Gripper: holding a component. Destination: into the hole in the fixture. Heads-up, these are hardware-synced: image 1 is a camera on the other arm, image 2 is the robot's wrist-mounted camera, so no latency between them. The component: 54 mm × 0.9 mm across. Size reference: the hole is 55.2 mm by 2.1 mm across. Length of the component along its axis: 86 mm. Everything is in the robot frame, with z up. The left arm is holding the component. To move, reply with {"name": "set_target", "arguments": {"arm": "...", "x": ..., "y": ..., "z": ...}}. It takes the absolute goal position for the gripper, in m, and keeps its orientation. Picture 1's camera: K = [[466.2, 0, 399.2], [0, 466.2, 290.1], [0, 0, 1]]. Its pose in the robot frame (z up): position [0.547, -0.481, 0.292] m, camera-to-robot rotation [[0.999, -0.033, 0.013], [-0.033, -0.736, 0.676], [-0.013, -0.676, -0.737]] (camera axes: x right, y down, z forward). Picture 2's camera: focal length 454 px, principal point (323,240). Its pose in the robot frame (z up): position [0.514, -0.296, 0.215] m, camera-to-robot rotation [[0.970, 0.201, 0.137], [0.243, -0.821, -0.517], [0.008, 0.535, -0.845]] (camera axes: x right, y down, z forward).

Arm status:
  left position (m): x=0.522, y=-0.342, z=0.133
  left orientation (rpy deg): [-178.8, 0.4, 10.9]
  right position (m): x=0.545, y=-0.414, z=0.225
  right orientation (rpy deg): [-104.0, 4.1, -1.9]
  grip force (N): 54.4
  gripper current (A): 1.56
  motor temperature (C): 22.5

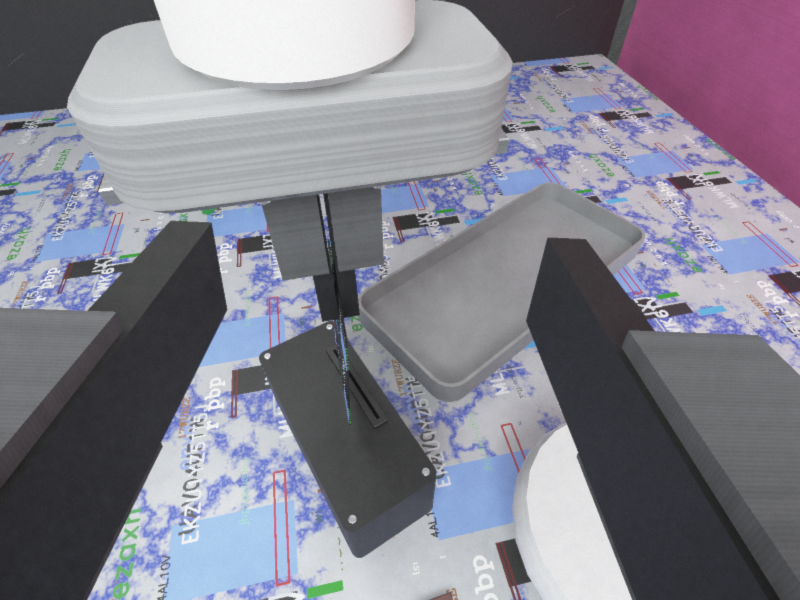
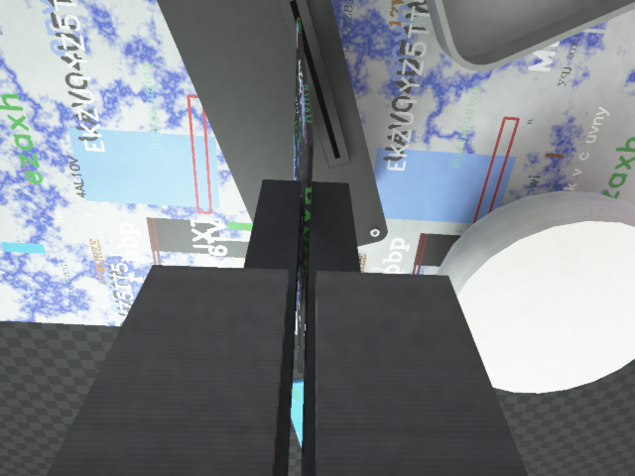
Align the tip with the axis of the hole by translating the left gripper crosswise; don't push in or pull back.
{"name": "set_target", "arguments": {"arm": "left", "x": 0.528, "y": -0.337, "z": 0.133}}
